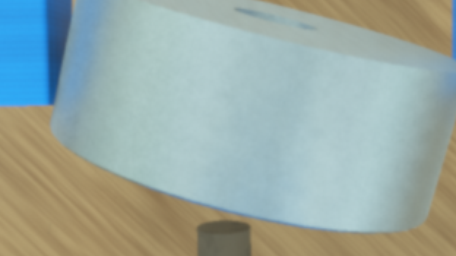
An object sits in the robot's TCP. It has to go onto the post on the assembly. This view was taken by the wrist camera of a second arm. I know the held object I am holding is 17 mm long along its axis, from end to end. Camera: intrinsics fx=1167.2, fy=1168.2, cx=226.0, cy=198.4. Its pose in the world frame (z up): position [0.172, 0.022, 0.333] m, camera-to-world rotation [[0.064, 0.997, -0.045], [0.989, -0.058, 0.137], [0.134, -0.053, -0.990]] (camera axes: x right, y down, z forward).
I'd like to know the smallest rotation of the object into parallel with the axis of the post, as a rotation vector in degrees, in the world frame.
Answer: [4, -3, 14]
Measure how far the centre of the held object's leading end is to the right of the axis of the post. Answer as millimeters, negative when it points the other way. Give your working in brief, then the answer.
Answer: Leading end at [239, 167], post at [223, 227]
Gap along the axis ≈ 6.6 mm
Pushed straight on, it lands at [240, 223]
Its miss has a component of 16.9 px to the right
Scale that way ≈ 8.76 px/mm
Offset = 16.9 / 8.76 = 1.9 mm
Final answer: +1.9
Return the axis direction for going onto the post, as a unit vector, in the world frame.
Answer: [0.96, 0.00, -0.28]
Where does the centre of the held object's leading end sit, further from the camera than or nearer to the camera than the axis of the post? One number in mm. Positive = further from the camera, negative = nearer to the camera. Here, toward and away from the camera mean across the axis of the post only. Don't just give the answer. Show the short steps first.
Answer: Leading end at [239, 167], post at [223, 227]
Gap along the axis ≈ 6.6 mm
Pushed straight on, it lands at [240, 223]
Its miss has a component of 3.5 px further from the camera
Scale that way ≈ 2.26 px/mm
Offset = 3.5 / 2.26 = 1.5 mm
Final answer: +1.5
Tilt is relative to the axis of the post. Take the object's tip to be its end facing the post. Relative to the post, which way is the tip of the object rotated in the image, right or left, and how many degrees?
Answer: Left, 15 degrees
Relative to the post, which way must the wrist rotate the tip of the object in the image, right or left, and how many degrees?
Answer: Right, 15 degrees
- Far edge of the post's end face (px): [223, 220]
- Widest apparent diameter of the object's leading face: 386 px
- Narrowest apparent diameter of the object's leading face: 81 px
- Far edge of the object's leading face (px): [237, 131]
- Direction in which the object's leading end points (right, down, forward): [-0.23, 0.94, 0.24]
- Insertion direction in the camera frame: [0.02, 0.97, 0.24]
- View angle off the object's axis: 78°
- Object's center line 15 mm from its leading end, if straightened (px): [236, 34]
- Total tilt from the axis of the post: 15°
